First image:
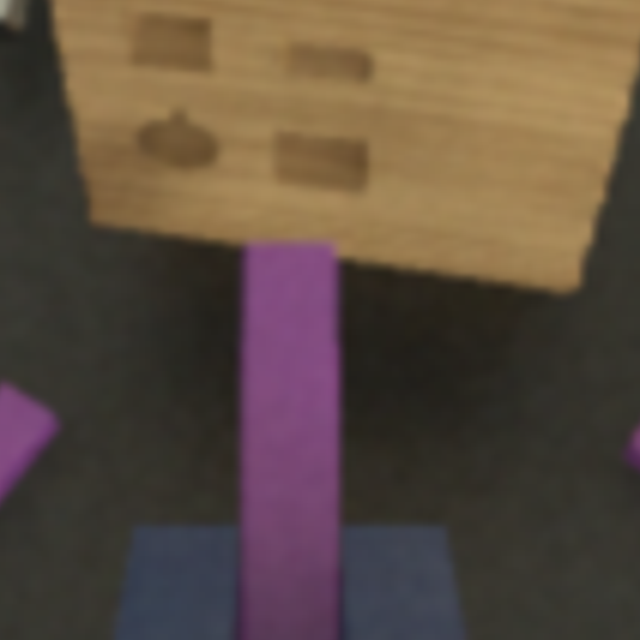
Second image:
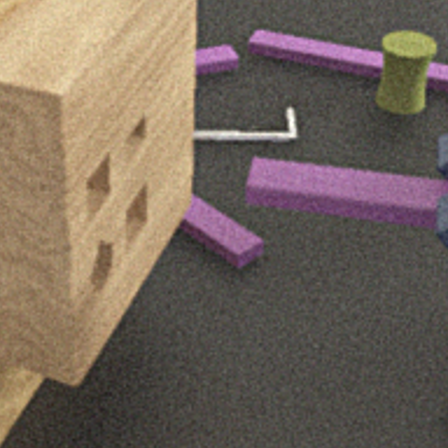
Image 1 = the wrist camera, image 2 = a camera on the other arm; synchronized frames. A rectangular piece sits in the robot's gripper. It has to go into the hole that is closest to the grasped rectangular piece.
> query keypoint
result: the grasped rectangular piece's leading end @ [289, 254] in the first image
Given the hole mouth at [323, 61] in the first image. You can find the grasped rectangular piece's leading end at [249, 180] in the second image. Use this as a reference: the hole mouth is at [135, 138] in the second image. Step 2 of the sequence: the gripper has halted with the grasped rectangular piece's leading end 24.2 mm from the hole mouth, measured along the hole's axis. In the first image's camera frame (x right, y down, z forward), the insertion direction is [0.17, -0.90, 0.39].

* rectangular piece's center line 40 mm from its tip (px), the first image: [289, 597]
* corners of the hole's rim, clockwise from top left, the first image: [275, 38], [373, 51], [370, 84], [275, 71]
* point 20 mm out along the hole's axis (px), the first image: [294, 202]
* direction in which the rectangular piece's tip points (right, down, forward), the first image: [0.00, -0.92, 0.40]
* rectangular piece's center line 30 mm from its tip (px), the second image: [408, 200]
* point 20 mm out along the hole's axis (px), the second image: [229, 159]
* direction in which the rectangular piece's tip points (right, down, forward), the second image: [-0.96, -0.12, 0.26]
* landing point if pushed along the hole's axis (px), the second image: [136, 153]
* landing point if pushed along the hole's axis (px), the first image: [324, 82]

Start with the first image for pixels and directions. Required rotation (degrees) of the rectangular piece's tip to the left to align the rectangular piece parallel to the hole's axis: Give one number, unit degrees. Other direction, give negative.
-9

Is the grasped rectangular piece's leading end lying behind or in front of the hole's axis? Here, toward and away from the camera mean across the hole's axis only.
behind

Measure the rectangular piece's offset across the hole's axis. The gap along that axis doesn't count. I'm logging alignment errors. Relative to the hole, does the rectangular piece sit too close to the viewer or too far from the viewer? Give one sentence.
It sits too far from the viewer.

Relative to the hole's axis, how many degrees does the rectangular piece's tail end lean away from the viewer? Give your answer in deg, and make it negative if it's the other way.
-1

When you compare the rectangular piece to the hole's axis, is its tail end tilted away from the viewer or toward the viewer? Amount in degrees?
toward, 1°

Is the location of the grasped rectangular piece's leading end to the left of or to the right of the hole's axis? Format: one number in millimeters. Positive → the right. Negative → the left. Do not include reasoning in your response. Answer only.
+0.6

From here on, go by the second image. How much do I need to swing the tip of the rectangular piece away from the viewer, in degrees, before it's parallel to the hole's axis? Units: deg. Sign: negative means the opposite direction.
+7

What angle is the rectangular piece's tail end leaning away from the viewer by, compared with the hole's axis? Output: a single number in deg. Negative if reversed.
+7

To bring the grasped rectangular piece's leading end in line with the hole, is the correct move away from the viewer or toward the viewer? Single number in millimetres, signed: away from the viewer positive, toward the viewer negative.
-2.5

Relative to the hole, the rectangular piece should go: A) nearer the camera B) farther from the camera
A

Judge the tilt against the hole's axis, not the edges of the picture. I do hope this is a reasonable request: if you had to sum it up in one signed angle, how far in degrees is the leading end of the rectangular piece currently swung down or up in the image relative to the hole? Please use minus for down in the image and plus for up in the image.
-6°

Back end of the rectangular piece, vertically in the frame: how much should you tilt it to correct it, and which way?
6°, down
